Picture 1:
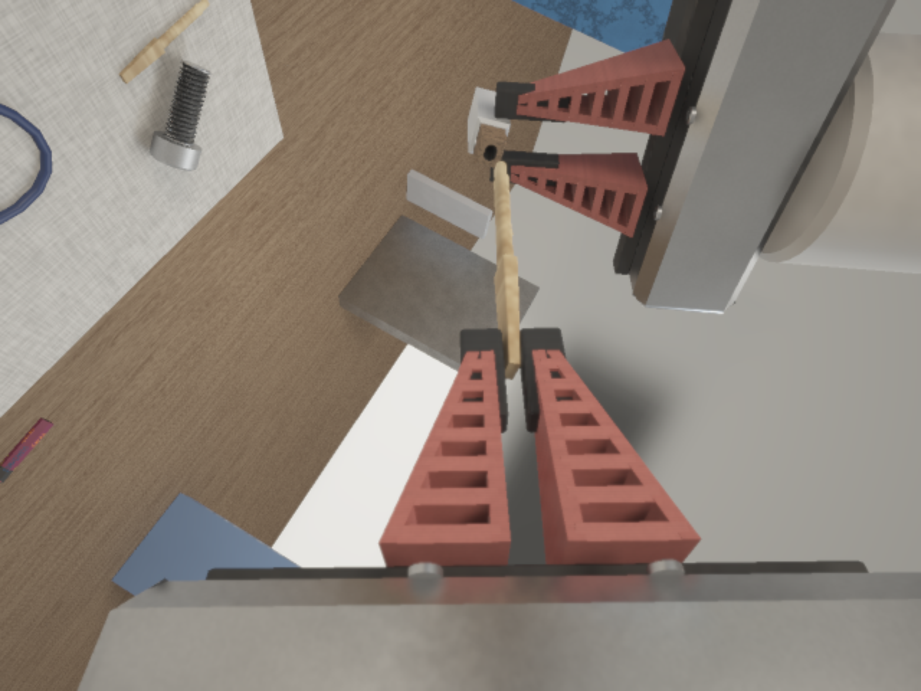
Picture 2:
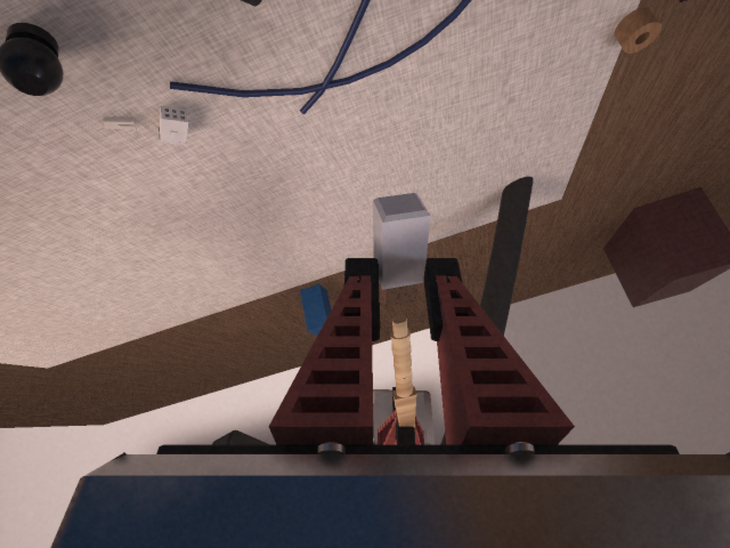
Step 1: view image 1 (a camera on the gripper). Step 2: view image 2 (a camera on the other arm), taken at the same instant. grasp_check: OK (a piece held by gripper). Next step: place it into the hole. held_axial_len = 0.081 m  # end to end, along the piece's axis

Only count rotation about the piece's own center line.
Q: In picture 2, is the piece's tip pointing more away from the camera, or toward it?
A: Toward
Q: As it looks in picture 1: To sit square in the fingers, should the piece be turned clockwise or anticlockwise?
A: Anticlockwise
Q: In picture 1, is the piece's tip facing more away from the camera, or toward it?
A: Away
